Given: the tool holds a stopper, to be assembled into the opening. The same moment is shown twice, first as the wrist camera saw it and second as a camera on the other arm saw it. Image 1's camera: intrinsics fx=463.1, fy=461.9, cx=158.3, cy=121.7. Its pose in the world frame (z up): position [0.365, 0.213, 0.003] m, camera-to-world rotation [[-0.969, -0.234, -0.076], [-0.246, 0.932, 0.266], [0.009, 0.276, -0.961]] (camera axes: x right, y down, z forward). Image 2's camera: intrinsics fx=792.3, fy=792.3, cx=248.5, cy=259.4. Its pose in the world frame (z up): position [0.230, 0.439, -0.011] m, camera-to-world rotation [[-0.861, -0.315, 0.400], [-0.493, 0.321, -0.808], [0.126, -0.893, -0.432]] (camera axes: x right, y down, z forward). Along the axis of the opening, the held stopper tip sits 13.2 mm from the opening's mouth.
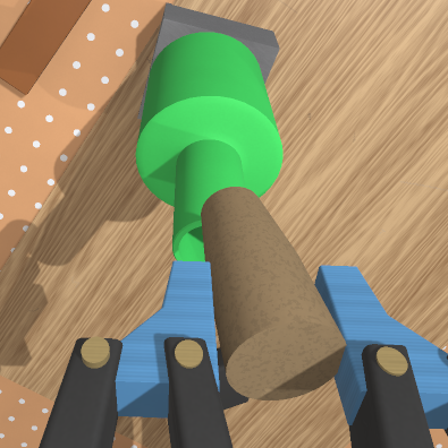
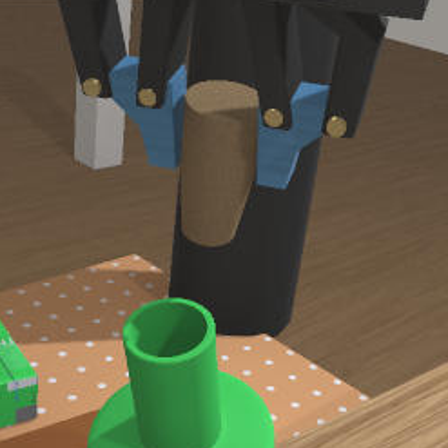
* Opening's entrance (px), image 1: [212, 249]
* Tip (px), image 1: [231, 211]
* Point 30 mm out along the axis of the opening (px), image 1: [217, 340]
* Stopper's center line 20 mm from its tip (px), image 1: [253, 271]
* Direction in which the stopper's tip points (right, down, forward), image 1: [-0.10, -0.47, 0.88]
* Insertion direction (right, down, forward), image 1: [0.06, -0.53, 0.85]
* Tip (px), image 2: [208, 229]
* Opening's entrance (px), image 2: [168, 328]
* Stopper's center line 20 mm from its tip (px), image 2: [217, 170]
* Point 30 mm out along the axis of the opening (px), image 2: [158, 241]
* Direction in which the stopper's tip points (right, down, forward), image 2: [-0.15, 0.77, 0.63]
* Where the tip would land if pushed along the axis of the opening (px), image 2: [210, 264]
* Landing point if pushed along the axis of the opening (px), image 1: [227, 178]
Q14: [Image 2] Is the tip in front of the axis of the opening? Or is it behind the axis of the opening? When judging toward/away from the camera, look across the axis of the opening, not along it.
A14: Behind
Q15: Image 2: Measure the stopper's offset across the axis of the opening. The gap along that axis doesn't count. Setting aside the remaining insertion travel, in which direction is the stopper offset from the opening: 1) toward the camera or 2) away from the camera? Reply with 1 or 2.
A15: 2
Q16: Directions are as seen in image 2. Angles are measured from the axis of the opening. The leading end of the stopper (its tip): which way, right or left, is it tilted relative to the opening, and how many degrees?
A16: Left, 9.8°
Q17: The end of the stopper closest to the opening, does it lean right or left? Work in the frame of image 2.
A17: It leans left.
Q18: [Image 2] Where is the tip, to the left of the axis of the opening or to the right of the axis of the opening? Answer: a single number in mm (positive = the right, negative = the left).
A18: 13.4
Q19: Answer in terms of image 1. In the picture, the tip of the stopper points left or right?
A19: left
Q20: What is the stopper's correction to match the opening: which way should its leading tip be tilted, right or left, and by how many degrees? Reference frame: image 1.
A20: Right, 9.5 degrees
